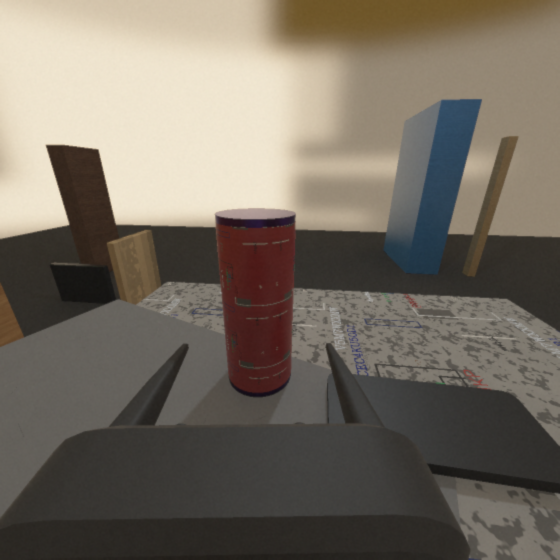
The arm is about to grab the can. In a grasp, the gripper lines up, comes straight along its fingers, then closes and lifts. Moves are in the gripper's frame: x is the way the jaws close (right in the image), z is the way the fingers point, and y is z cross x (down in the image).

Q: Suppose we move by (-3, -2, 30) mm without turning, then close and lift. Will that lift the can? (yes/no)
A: no
